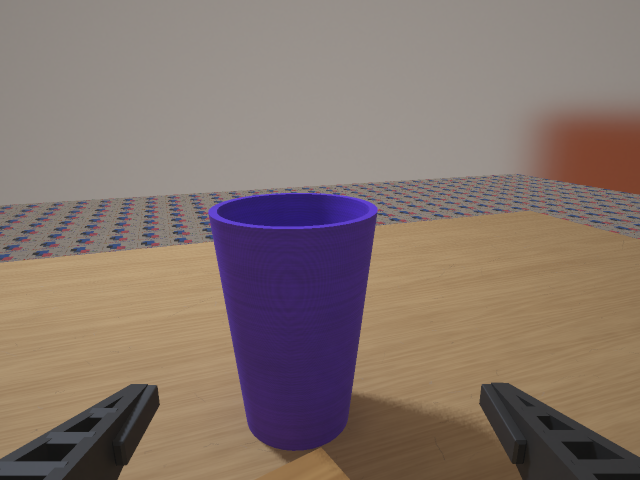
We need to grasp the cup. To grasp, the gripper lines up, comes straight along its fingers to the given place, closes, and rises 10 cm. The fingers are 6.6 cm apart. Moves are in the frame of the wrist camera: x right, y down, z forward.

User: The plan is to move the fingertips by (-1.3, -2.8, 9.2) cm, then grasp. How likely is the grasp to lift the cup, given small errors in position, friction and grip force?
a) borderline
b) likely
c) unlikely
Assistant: a

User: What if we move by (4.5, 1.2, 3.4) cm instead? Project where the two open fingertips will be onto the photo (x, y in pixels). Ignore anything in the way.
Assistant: (363, 391) and (594, 391)
